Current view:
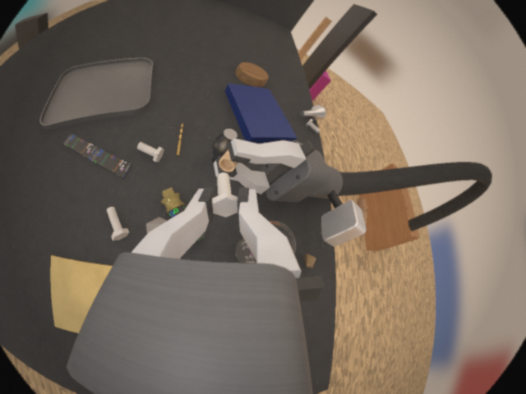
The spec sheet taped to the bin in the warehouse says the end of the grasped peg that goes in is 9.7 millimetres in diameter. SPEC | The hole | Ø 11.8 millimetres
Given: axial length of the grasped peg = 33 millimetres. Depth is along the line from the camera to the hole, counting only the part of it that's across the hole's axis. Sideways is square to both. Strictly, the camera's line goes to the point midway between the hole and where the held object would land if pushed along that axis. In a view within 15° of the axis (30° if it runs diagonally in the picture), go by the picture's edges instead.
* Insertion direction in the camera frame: [0.24, -0.64, 0.73]
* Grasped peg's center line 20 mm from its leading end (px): (224, 194)
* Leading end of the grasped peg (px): (223, 177)

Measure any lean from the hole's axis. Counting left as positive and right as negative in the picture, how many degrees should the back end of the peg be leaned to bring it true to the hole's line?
23°

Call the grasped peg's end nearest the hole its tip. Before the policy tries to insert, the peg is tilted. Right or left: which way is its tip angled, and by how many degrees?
Left, 23 degrees
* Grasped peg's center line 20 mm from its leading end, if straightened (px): (212, 193)
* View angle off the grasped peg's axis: 39°
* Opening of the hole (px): (226, 165)
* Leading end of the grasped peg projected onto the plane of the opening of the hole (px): (230, 166)
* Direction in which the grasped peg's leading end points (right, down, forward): [-0.20, -0.69, 0.70]
